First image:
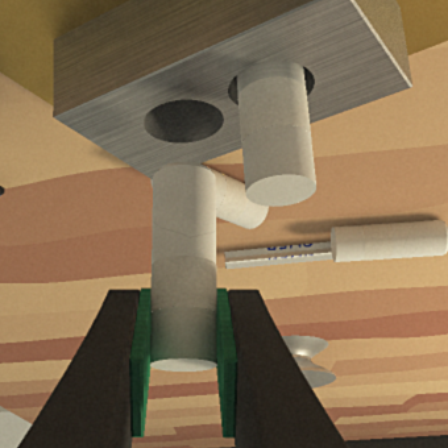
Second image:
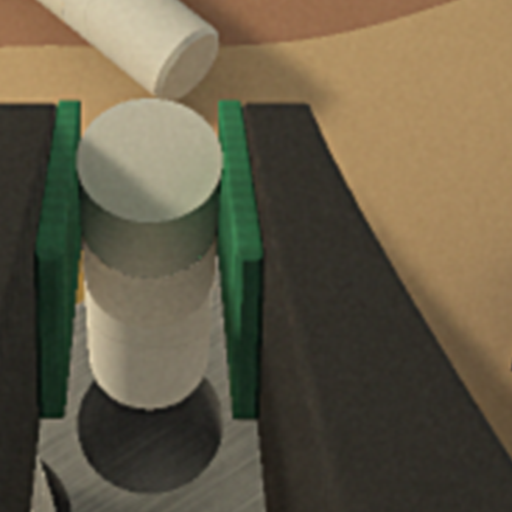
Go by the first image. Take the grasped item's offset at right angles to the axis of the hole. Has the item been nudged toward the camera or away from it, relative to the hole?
Away from it

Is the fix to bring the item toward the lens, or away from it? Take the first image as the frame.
Toward the lens, 3.8 mm.

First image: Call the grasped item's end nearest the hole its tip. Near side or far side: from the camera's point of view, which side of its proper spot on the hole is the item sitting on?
Far side

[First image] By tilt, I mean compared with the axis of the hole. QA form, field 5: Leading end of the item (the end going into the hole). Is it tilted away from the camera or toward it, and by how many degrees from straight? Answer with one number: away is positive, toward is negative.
-2°

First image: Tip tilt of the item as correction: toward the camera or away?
As correction, the tip should be tilted 2° away from the camera.

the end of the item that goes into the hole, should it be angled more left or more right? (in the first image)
left

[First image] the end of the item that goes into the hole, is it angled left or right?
right

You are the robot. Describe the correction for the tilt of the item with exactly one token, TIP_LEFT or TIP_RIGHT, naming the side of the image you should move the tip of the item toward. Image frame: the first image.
TIP_LEFT
